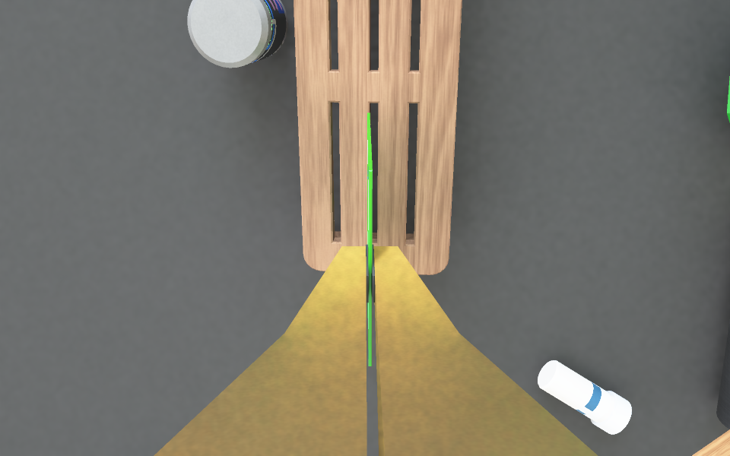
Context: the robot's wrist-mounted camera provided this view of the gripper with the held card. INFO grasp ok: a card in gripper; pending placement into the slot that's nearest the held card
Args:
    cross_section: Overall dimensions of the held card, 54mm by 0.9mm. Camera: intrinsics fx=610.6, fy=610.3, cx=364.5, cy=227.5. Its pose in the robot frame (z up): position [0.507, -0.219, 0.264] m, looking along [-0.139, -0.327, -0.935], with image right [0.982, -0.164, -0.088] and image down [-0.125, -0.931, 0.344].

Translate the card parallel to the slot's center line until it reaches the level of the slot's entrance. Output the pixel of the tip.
[369, 180]
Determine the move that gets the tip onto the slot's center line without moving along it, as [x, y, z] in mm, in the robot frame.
[2.0, 1.6, 0.0]
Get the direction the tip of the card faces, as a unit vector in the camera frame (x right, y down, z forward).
[0.00, -0.34, 0.94]
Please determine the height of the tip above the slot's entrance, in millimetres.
3.2
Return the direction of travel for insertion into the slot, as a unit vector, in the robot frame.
[0.00, 0.00, -1.00]
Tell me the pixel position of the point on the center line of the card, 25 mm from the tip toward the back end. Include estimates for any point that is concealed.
[368, 202]
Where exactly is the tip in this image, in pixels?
[368, 183]
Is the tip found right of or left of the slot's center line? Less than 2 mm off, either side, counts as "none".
none
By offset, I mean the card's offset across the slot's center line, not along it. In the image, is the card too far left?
Yes
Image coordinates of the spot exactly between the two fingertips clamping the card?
[369, 256]
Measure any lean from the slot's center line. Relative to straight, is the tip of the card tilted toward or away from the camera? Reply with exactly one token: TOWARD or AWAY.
AWAY
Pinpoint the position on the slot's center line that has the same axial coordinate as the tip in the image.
[372, 178]
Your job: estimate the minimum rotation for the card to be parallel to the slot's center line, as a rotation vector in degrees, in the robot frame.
[0, -5, 0]
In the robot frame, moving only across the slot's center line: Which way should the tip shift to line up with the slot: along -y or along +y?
+y
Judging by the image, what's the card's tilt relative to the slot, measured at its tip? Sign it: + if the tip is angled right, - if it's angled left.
-5°
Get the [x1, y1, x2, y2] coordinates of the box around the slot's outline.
[369, 103, 378, 243]
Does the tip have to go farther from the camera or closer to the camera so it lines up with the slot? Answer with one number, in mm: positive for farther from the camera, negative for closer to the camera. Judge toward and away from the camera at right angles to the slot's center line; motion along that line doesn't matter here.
-2.3
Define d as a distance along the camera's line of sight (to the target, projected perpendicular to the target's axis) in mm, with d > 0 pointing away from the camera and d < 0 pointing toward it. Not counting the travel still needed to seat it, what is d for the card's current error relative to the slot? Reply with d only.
2.3
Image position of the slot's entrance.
[373, 176]
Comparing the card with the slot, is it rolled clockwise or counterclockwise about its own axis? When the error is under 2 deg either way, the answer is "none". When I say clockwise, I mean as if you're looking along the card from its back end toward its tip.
none
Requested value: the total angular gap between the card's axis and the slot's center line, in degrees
5
